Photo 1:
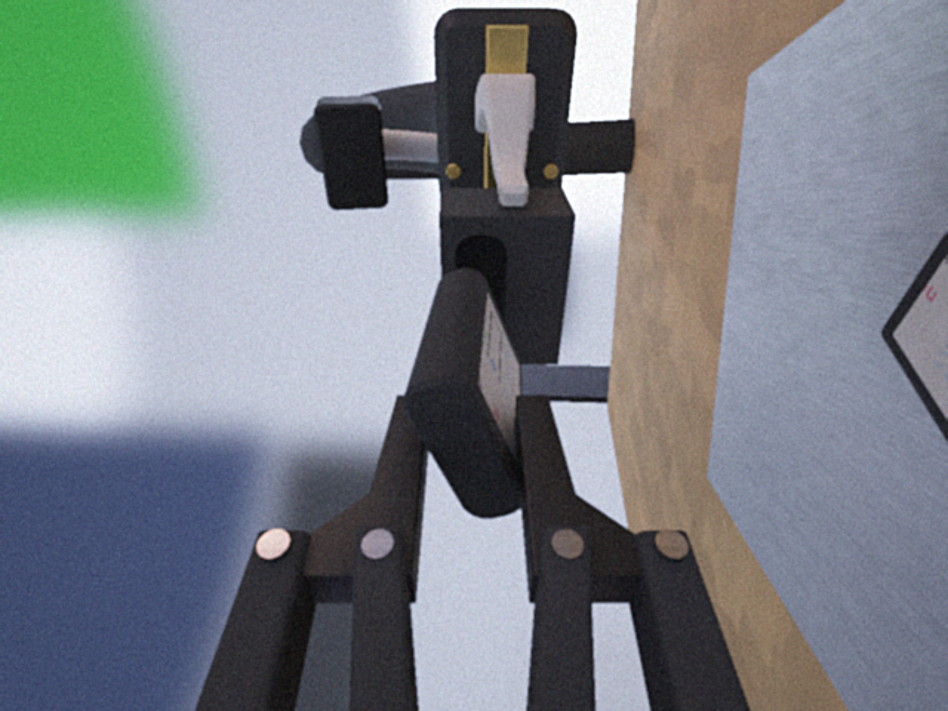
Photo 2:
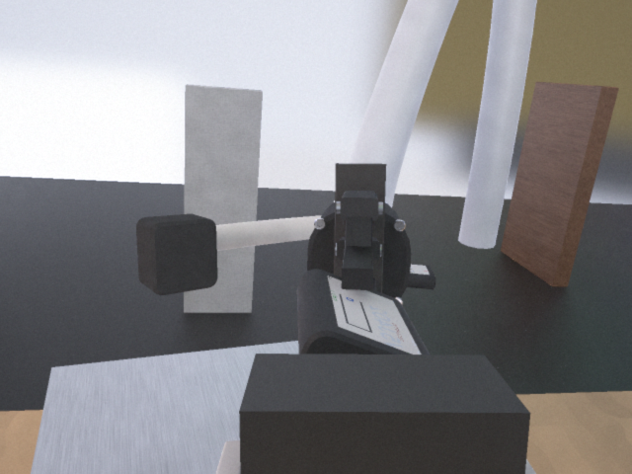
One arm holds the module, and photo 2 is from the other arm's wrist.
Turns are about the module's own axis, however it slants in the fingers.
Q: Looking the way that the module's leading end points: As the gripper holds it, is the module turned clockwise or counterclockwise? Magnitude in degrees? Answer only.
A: Counterclockwise, 22.2°
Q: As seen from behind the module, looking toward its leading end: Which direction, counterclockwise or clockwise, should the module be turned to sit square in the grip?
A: Clockwise
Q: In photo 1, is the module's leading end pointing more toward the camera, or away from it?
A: Away
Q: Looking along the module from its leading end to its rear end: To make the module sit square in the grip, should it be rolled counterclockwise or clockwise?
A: Counterclockwise
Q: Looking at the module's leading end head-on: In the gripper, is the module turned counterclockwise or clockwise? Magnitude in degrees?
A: Clockwise, 22.2°
